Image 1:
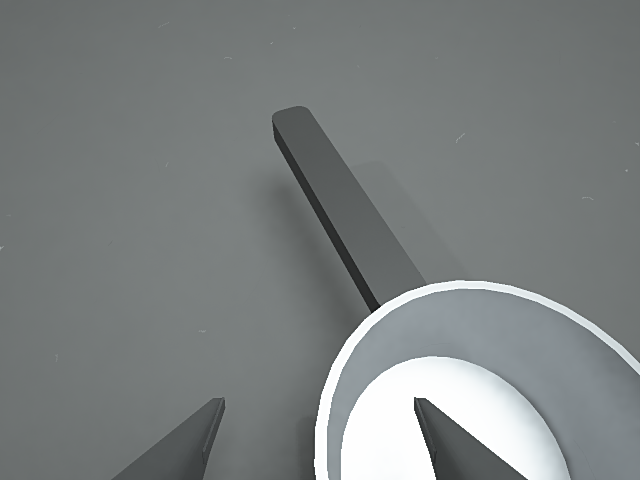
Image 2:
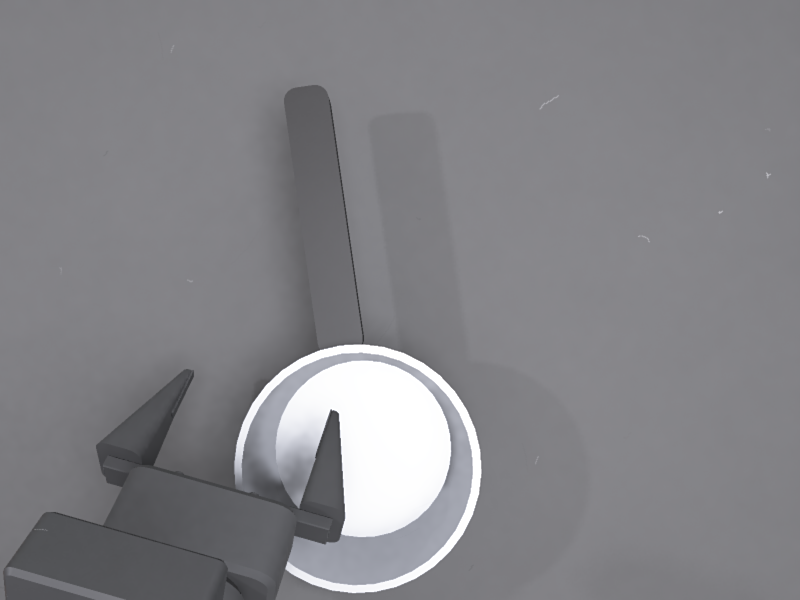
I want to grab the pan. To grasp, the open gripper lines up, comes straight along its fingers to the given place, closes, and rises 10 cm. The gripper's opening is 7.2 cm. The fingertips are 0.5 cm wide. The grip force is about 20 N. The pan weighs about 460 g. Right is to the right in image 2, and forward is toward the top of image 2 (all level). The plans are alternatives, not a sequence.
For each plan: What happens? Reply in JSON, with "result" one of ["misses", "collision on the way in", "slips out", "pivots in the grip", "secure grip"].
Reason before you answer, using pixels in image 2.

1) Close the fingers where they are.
Open fingertips: [194, 373] and [329, 411]
Their height above the table: 3.8 cm
Way in: clear.
The fingers overlap it by 4.0 cm from their tips.
Width at the pads: 1.0 cm
Once gripped, the pads press on it about 15° from head-on.
Weight: about 460 g
Center of mass: [358, 437]
That's more twist than the pads can resist.
Answer: {"result": "pivots in the grip"}

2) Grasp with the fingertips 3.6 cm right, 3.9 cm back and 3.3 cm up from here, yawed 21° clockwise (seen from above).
Open fingertips: [264, 436] and [388, 528]
Their height above the table: 7.1 cm
Way in: clear.
Between the pads: nothing. They close 1.9 cm to the side of it.
Answer: {"result": "misses"}
